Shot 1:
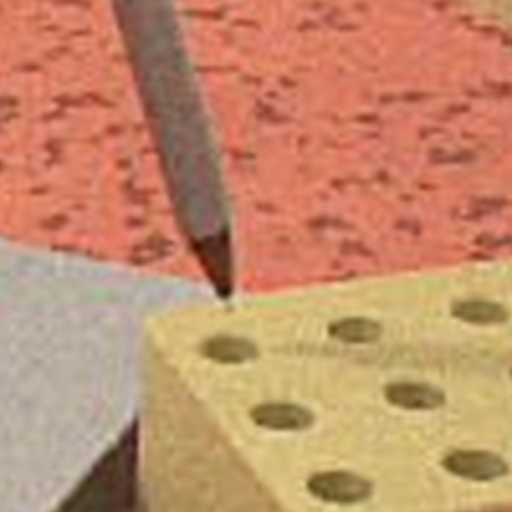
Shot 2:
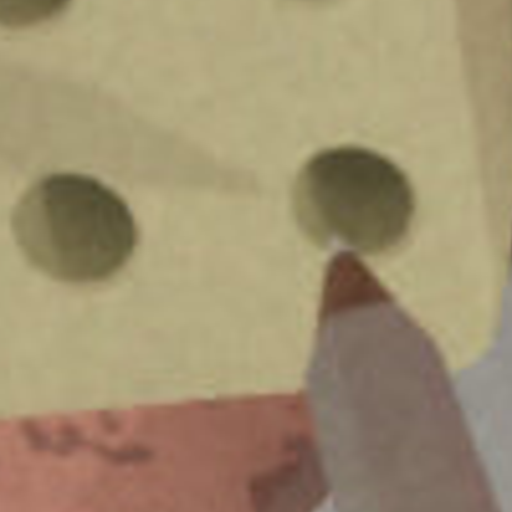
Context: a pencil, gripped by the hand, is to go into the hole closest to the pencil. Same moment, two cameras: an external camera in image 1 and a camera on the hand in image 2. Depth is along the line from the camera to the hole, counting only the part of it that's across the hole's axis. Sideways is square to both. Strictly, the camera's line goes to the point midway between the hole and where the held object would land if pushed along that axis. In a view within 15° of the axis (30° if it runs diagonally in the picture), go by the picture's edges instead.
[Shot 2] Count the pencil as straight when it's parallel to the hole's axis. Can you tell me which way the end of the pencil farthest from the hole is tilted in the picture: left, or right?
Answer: Right
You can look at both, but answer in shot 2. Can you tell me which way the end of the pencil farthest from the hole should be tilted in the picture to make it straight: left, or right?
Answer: Left
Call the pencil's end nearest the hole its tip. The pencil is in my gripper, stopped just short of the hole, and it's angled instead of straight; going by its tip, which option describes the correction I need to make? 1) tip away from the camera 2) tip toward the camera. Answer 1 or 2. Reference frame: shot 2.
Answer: 2
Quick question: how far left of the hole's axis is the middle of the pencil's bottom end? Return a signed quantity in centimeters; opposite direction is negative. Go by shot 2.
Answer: 0.0
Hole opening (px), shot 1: [229, 346]
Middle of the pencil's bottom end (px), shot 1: [232, 315]
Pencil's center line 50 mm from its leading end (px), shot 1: [159, 61]
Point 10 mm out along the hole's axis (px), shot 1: [232, 293]
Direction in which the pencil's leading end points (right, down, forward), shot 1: [0.22, 0.84, 0.49]
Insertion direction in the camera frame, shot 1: [-0.06, 0.91, 0.42]
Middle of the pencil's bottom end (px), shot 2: [335, 240]
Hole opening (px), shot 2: [349, 207]
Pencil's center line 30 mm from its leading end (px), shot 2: [396, 444]
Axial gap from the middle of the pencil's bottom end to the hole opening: 0.6 cm
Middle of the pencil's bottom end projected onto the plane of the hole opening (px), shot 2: [346, 207]
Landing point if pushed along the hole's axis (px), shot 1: [230, 345]
